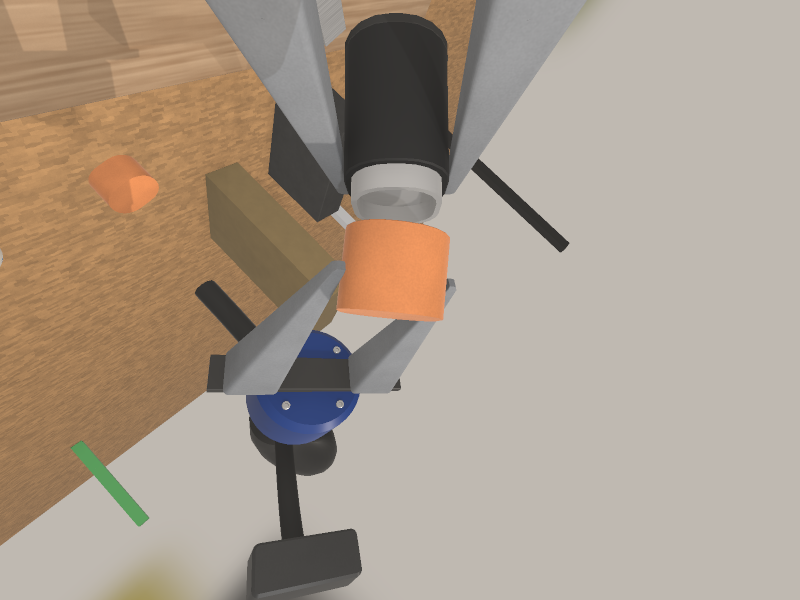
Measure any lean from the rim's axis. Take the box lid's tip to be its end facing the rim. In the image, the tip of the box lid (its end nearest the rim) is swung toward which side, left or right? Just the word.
right
